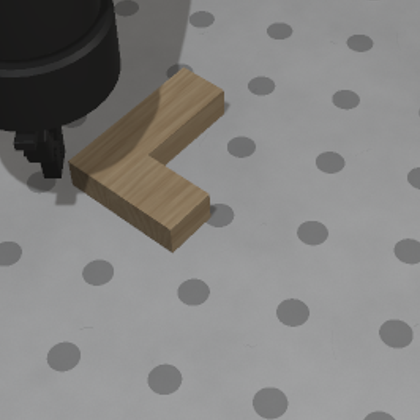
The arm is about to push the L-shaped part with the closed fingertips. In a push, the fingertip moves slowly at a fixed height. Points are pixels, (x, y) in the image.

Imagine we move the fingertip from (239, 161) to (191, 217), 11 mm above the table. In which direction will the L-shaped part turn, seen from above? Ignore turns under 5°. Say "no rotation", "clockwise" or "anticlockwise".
clockwise
